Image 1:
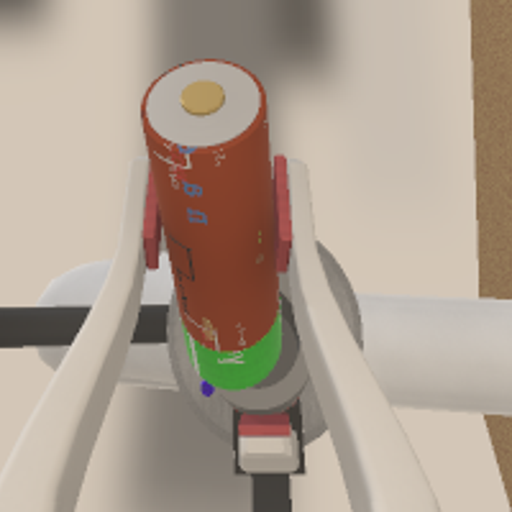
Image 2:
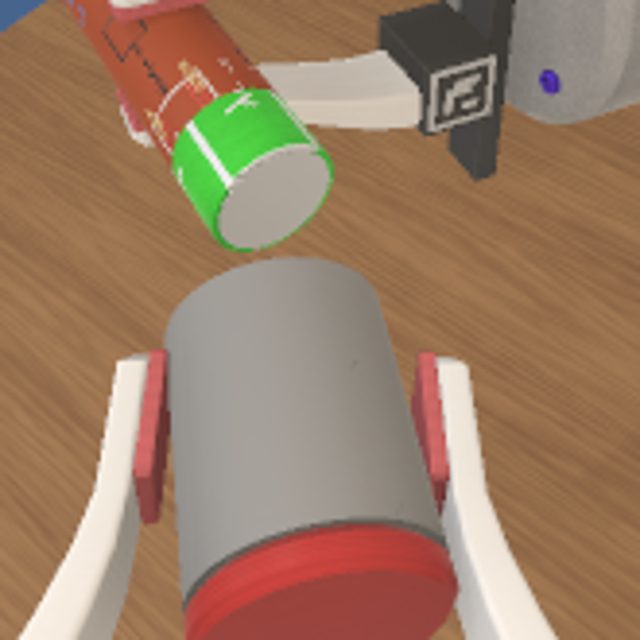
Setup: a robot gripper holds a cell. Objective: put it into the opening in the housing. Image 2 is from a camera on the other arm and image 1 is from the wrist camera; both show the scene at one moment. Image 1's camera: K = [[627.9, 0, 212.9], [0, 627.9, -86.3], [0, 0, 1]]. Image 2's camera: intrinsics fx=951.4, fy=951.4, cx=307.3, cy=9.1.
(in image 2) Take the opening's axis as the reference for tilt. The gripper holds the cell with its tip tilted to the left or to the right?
The tip is tilted to the right.

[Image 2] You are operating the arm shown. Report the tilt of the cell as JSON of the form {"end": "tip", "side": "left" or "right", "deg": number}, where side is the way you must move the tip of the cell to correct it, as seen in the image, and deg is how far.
{"end": "tip", "side": "left", "deg": 20}

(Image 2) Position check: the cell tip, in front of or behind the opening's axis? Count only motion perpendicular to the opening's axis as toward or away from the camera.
in front

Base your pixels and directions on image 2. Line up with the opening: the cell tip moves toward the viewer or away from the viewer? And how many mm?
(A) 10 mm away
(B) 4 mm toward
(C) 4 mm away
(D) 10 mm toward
C

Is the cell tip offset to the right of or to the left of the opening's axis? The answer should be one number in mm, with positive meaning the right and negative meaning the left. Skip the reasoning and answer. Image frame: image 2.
+3

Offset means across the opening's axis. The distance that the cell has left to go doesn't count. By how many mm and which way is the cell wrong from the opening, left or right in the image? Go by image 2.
3 mm right

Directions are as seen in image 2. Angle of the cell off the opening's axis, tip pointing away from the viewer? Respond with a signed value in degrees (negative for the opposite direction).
+3

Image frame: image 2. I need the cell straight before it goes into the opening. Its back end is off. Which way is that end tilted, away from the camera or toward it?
Toward the camera.
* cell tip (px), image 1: (234, 336)
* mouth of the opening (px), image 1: (255, 332)
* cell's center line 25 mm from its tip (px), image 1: (224, 266)
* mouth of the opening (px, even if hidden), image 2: (274, 328)
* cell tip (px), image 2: (275, 201)
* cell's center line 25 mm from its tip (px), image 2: (203, 101)
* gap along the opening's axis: 19 mm
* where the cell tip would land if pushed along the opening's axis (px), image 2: (296, 306)
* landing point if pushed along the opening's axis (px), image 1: (238, 347)

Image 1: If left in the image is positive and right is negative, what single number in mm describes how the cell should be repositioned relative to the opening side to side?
-4 mm

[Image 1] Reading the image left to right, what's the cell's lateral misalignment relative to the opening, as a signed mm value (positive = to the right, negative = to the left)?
-4 mm
